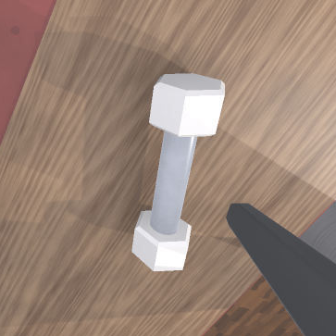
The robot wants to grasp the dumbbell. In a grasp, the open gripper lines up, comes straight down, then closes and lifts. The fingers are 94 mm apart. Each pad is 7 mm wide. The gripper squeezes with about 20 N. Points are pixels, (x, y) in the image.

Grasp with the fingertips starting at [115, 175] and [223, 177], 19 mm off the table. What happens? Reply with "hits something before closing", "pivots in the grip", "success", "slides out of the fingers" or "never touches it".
success
